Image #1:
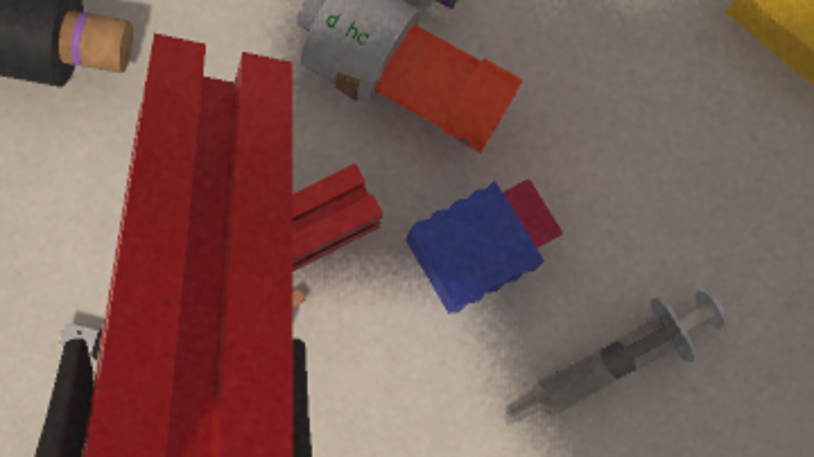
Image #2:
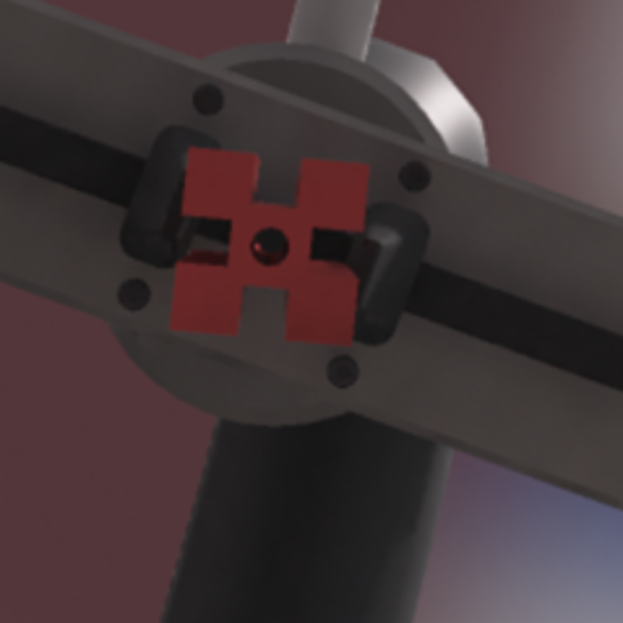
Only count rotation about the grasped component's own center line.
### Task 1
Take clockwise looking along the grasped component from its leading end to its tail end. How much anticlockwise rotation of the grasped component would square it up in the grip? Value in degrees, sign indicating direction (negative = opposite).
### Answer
-14.8
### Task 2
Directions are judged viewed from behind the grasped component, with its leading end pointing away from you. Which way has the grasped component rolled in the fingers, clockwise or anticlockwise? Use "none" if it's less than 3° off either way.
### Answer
clockwise
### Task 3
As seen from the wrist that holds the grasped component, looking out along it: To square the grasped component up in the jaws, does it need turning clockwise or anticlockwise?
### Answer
anticlockwise
